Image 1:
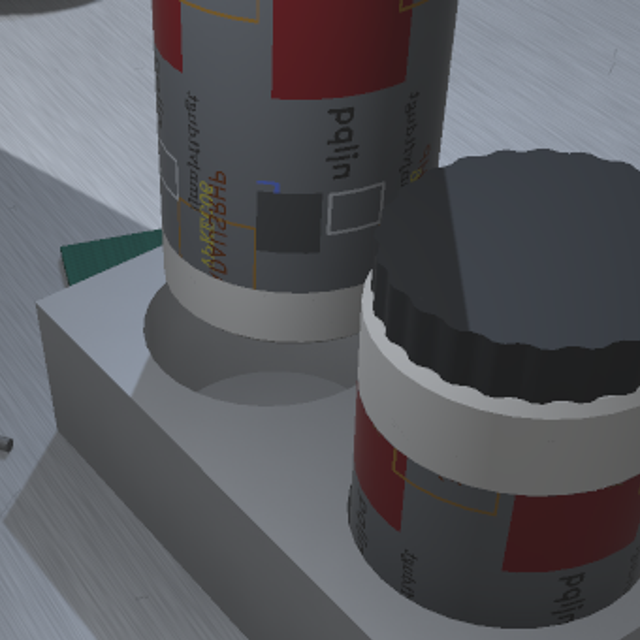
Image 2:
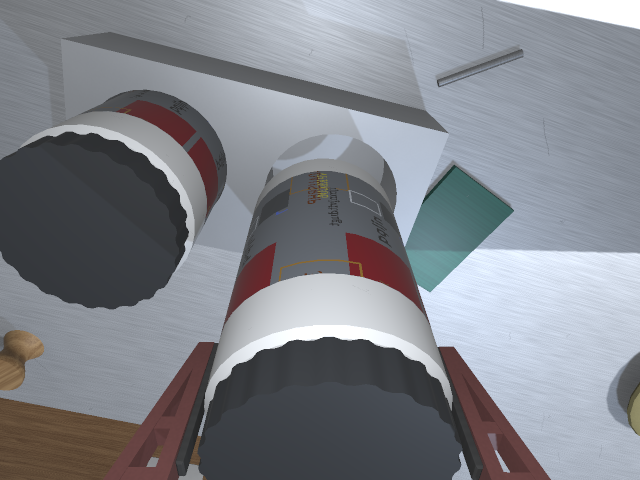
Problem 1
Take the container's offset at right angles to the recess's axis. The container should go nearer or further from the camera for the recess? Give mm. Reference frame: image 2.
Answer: Nearer, 4.2 mm.
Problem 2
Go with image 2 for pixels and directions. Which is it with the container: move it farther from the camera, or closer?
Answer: Move it closer to the camera, 4.2 mm.
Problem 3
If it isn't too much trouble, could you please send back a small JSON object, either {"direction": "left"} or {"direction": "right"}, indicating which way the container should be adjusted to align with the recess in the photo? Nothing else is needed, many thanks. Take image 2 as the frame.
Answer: {"direction": "right"}
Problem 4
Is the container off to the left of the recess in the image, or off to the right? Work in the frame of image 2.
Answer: It's off to the left.
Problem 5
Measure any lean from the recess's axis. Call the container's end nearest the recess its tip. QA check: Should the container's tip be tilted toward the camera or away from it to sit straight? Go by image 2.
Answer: The tip should be tilted 3° away from the camera.
